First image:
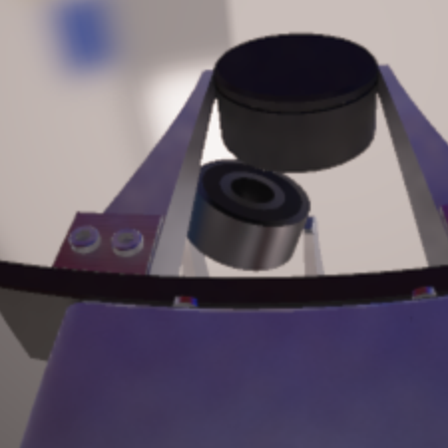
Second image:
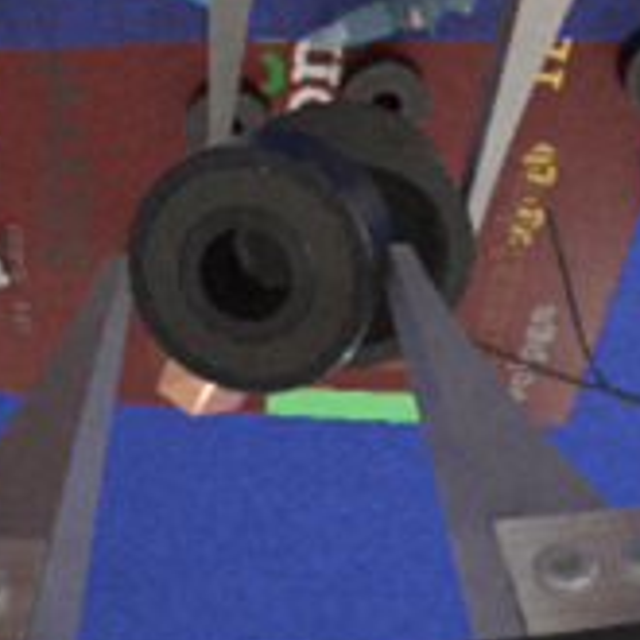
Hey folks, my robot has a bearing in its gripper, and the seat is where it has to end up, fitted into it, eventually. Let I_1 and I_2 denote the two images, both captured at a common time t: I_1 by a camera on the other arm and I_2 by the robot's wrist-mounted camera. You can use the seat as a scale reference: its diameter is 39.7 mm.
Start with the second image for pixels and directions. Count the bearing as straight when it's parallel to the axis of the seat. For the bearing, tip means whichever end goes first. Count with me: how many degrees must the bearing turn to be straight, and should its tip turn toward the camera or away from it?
13 degrees, toward the camera.
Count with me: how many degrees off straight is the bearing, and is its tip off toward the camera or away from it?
13 degrees, away from the camera.
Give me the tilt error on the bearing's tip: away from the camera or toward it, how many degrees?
Away from the camera, 13°
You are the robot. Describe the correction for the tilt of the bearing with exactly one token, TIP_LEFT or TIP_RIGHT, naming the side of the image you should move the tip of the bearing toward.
TIP_LEFT
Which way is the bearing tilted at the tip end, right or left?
Right
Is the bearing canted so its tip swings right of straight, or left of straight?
Right
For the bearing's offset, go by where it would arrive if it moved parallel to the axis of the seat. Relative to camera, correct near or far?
Far
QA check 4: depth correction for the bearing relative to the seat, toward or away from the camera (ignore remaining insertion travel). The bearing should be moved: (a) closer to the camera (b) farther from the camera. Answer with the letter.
b
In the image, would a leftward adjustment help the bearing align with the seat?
No
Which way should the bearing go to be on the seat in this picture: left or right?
right
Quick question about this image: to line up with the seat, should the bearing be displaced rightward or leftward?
It should be displaced rightward.
